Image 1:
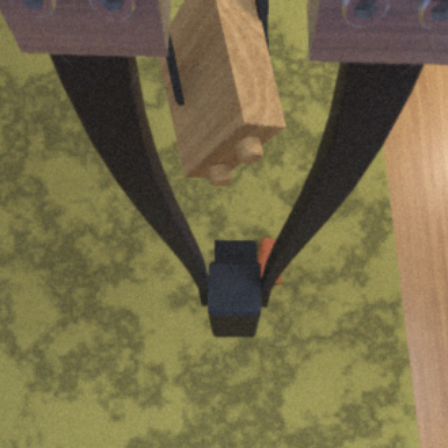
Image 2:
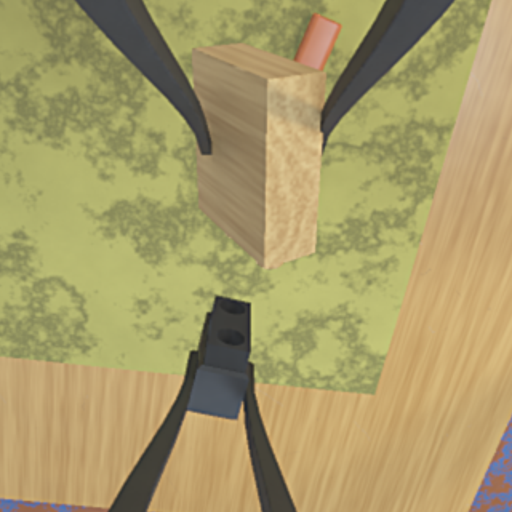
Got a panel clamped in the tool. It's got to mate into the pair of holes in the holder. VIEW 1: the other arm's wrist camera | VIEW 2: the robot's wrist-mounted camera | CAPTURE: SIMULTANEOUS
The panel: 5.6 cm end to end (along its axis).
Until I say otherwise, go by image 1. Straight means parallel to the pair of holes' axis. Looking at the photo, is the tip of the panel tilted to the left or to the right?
To the right.
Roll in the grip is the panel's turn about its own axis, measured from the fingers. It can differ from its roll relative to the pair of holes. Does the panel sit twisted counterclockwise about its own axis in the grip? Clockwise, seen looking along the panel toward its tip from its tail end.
yes
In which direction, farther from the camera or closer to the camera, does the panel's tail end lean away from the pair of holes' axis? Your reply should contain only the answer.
closer
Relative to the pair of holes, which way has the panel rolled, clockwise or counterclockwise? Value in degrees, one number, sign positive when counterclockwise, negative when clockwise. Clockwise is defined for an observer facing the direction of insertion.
+31.7
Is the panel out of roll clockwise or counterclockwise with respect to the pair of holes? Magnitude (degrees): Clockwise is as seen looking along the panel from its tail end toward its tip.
counterclockwise, 31.7°
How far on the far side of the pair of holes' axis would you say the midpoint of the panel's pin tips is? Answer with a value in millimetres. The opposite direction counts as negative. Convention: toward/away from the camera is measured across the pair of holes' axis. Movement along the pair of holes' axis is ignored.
-6.2
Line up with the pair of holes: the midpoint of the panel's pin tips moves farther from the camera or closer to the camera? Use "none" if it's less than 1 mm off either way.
farther
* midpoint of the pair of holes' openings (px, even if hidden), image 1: [235, 258]
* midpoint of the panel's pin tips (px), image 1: [235, 171]
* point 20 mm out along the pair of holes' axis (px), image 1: [236, 204]
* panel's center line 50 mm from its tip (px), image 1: [203, 31]
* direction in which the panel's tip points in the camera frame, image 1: [0.22, 0.97, -0.03]
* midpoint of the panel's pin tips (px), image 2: [252, 247]
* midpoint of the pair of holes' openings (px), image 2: [231, 321]
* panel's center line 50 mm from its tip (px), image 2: [253, 82]
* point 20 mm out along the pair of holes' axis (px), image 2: [246, 265]
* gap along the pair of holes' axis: 28.9 mm
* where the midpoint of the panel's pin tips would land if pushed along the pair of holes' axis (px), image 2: [230, 331]
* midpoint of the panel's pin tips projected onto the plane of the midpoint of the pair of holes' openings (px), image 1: [234, 251]
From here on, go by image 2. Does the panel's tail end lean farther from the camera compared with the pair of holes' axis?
no
